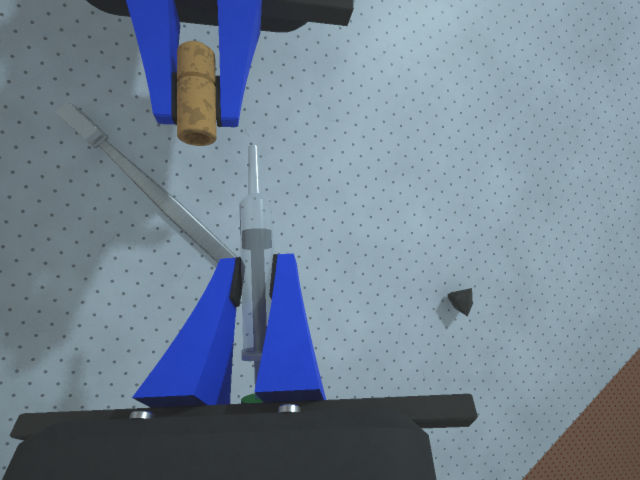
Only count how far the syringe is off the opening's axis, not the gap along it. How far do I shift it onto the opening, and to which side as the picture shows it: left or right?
20 mm to the left
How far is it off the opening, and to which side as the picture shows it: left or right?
20 mm to the right
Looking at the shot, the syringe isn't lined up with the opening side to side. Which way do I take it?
Left
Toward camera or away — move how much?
5 mm toward the camera.
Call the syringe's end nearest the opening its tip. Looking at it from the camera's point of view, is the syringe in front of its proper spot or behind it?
behind
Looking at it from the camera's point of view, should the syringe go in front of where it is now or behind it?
front
